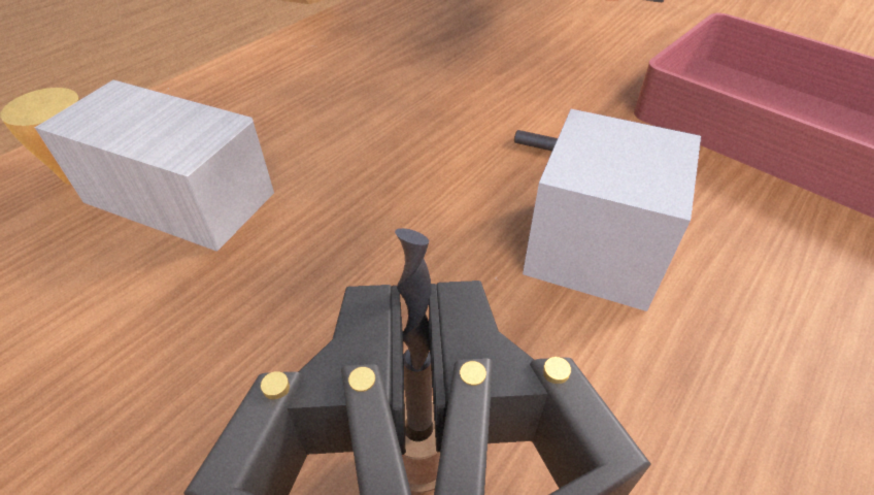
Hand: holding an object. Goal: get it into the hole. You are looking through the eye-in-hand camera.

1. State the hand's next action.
Move the object 0.06 cm to the near side. Then slide it straight in.
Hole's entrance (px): (418, 427)
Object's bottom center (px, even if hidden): (419, 420)
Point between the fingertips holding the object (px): (415, 311)
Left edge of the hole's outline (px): (403, 428)
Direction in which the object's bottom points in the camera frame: [0.00, 0.69, 0.73]
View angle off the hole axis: 25 degrees
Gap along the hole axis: 0.29 cm
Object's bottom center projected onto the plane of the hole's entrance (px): (419, 424)
